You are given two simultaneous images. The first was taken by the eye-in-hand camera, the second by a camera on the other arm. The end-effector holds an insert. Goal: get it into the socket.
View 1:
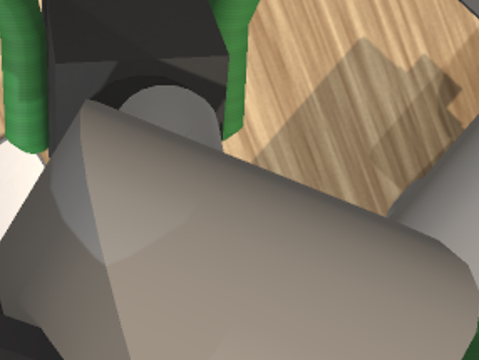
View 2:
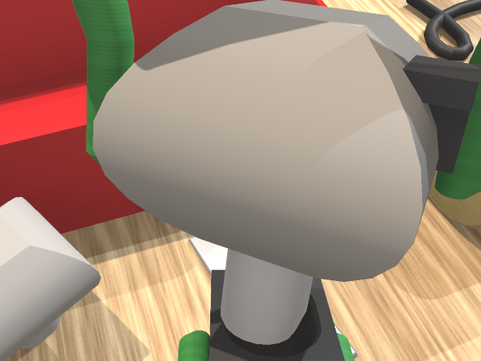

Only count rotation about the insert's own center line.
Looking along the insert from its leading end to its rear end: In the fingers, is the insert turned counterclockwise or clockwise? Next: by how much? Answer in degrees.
Counterclockwise, 26 degrees
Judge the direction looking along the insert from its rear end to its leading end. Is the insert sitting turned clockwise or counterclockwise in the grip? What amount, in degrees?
Clockwise, 26 degrees
